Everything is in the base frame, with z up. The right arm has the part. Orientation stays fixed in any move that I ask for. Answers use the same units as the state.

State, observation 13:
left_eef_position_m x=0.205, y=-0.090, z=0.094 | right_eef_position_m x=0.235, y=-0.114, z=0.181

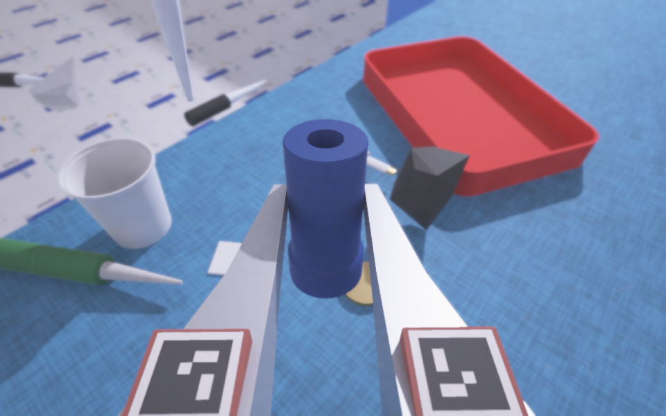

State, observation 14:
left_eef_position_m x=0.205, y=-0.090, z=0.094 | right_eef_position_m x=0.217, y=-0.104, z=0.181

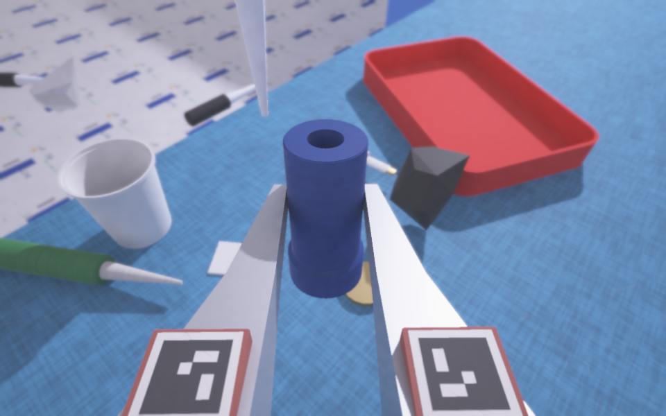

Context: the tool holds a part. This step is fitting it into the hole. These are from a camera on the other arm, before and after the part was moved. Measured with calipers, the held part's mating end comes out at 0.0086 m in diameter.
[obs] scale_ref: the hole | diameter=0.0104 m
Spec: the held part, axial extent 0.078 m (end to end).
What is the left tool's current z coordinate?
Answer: 0.094
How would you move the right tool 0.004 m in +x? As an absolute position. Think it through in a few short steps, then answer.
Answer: Now at x=0.217, y=-0.104, z=0.181
Move by x=0.004, y=0.000, z=0.000
x: 0.217 + 0.004 = 0.221
y: -0.104 + 0.000 = -0.104
z: 0.181 + 0.000 = 0.181
Answer: x=0.221, y=-0.104, z=0.181
